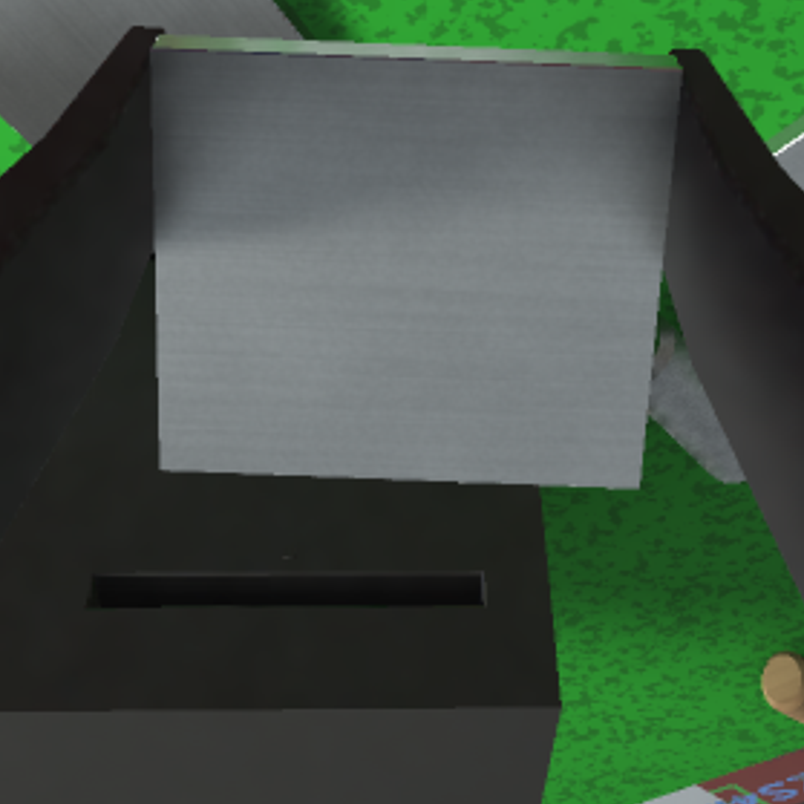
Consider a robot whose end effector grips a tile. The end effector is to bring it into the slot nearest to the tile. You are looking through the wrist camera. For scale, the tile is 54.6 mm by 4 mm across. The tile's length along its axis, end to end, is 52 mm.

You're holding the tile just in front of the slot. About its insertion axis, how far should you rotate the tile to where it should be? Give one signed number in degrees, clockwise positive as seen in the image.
-3°
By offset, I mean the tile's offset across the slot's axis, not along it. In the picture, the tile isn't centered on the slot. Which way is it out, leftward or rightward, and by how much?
Rightward, 14 mm
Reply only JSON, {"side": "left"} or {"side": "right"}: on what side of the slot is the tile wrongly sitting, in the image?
{"side": "right"}
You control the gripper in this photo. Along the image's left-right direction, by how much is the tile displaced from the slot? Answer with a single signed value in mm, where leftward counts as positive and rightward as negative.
-14 mm
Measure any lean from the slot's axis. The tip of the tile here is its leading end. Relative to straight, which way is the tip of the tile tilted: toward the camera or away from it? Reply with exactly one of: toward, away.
toward
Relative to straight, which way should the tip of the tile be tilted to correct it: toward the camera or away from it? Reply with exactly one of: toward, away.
away
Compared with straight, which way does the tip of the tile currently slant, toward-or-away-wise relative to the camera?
Toward the camera
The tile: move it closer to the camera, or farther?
Farther
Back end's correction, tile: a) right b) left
b
